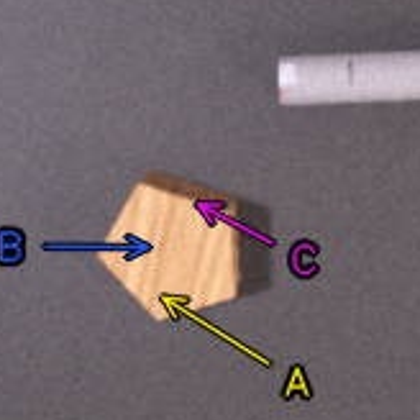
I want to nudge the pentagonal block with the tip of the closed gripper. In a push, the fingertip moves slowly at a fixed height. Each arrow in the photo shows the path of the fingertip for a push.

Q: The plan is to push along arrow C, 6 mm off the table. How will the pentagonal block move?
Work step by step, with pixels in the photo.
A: The push goes from [272, 243] to [198, 204].
In the photo, it goes mostly left.
The center of mass is at [176, 247]. Projected to the push's height, it's at [178, 243].
The push's line passes above the center of mass.
Pushing left, above the center of mass, turns it counterclockwise.
Answer: It slides, and turns counterclockwise by about 25° (seen from above).
